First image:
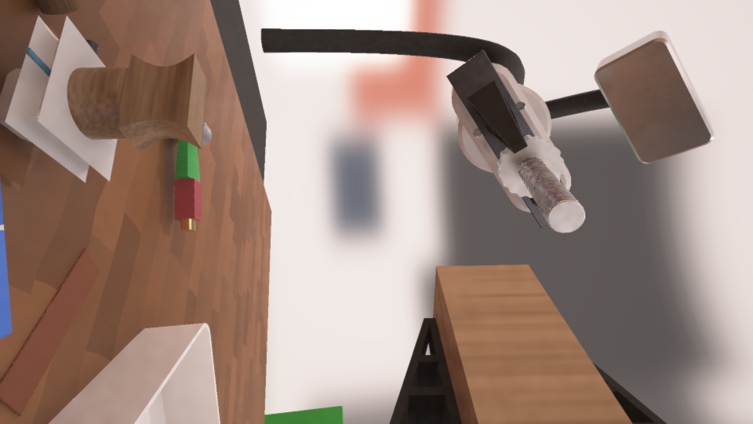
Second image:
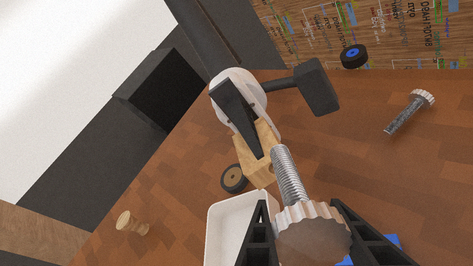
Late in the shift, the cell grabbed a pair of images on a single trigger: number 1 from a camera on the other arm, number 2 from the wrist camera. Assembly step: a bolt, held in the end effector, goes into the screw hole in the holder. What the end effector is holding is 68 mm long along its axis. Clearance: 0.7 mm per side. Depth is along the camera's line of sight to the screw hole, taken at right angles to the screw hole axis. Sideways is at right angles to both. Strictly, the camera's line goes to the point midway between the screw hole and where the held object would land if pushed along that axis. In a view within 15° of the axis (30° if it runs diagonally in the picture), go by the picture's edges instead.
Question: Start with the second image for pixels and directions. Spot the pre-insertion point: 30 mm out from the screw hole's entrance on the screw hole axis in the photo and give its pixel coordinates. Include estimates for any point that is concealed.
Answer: (291, 196)
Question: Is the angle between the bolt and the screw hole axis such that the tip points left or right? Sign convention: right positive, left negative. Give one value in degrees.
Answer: 5
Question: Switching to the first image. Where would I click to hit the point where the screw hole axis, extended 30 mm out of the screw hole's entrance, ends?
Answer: (459, 240)
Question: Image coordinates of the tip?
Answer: (566, 217)
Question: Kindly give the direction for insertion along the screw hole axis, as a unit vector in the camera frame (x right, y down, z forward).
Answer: [0.01, 0.42, -0.91]
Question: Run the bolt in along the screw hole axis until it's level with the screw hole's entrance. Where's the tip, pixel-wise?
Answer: (607, 257)
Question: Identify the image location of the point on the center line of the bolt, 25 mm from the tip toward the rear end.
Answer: (548, 192)
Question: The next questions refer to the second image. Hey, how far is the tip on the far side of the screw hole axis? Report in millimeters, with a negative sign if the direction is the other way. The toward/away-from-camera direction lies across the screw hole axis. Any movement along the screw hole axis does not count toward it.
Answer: -34.3
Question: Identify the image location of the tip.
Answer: (279, 152)
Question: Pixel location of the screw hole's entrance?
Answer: (276, 167)
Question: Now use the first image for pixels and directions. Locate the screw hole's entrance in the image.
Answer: (481, 293)
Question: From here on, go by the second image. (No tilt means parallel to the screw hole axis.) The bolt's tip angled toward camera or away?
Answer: away
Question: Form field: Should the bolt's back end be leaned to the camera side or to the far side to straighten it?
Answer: The back end should be leaned 10° to the far side.
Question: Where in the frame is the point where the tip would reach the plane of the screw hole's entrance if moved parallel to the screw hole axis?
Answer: (267, 131)
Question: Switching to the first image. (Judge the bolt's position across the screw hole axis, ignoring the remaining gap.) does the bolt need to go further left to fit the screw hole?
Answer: yes
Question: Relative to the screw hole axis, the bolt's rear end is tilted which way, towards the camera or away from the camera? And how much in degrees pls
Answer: 9 degrees away
